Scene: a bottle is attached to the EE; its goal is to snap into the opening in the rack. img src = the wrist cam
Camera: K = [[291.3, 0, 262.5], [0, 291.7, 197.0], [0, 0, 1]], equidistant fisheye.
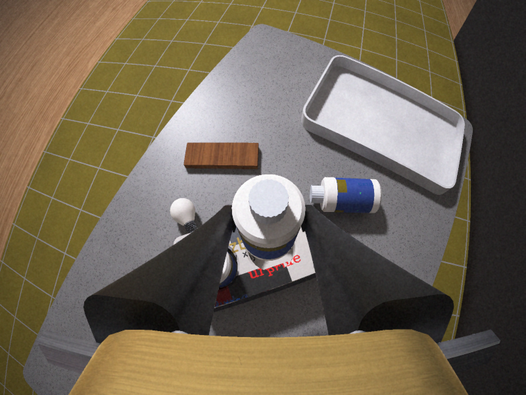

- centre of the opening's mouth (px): (271, 247)
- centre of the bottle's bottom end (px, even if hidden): (268, 234)
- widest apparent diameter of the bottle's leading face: 47 px
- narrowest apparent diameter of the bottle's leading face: 45 px
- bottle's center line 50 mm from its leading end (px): (268, 212)
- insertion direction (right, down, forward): [0.02, 0.33, 0.94]
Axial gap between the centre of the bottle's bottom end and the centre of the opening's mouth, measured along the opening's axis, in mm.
Unclear when looking along the axis: about 49 to 75 mm. A side view would settle it.
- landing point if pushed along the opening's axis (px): (268, 248)
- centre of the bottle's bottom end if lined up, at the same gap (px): (272, 232)
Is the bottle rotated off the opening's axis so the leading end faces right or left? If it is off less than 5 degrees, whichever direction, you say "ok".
ok
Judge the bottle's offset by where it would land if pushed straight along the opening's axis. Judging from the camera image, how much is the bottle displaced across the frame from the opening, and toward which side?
2.6 mm toward the left
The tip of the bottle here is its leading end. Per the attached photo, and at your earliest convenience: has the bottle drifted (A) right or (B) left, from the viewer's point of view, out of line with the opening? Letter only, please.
B
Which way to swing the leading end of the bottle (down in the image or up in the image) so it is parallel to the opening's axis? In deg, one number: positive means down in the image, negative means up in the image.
-1.4
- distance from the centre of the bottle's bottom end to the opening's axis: 3.0 mm
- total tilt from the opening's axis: 1.4 degrees
